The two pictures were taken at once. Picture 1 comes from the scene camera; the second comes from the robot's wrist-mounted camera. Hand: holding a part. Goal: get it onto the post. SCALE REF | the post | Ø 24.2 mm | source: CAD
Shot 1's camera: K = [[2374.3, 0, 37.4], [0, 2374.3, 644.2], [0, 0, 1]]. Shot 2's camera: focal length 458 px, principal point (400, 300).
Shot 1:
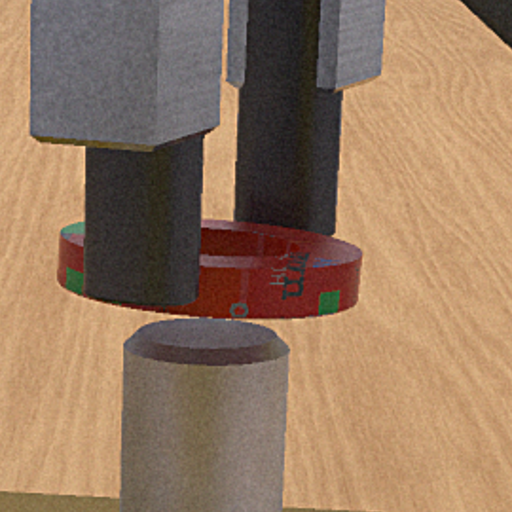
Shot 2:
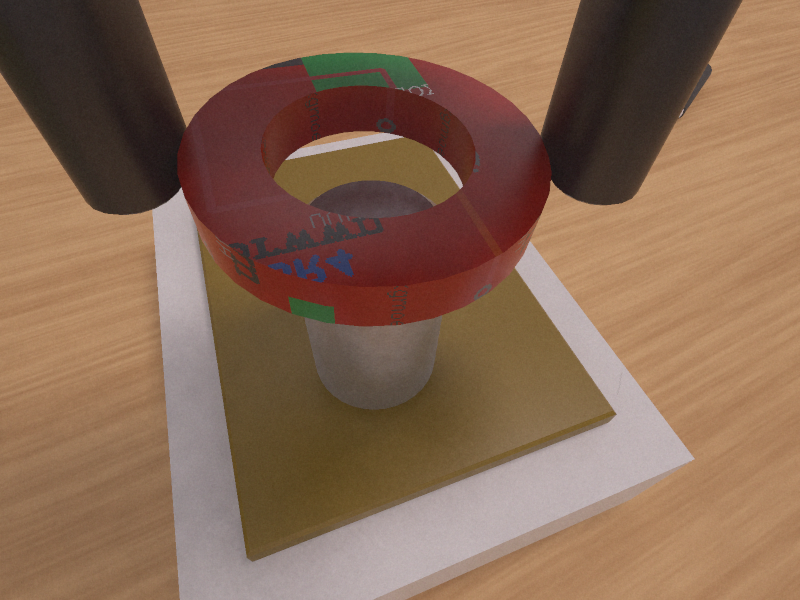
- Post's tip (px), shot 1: (206, 332)
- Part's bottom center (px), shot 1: (206, 290)
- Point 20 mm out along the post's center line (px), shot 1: (211, 194)
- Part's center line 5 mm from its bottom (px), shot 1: (209, 255)
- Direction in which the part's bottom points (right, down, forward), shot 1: [-0.06, 0.95, 0.32]
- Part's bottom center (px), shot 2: (369, 188)
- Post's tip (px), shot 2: (371, 225)
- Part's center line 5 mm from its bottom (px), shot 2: (369, 157)
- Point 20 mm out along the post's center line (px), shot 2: (366, 87)
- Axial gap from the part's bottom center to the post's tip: 6.2 mm
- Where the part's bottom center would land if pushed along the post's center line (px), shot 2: (370, 223)
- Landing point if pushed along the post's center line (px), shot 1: (205, 332)
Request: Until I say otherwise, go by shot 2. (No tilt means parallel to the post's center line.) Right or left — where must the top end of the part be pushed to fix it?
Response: It must be pushed to the left.
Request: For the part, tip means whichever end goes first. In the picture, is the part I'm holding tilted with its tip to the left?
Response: Yes
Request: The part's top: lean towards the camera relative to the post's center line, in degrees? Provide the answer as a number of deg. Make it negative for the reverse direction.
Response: 2
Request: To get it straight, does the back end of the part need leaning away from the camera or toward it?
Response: Away from the camera
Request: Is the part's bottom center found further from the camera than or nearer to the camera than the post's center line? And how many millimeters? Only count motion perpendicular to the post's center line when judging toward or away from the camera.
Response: Further, 0.2 mm
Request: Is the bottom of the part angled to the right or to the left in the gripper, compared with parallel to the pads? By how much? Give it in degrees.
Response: Left, 2°
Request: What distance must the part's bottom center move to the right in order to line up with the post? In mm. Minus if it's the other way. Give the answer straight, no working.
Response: 0.1
